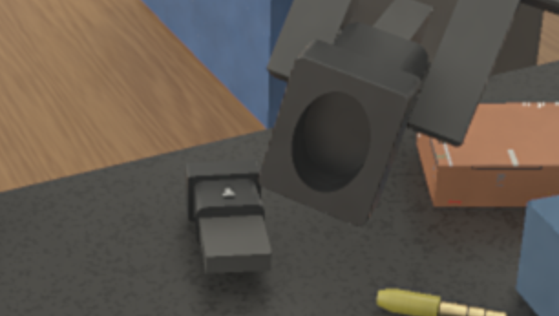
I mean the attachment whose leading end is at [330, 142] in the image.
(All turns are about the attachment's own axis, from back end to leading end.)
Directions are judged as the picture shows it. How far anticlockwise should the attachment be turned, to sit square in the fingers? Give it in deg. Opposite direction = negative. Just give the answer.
0
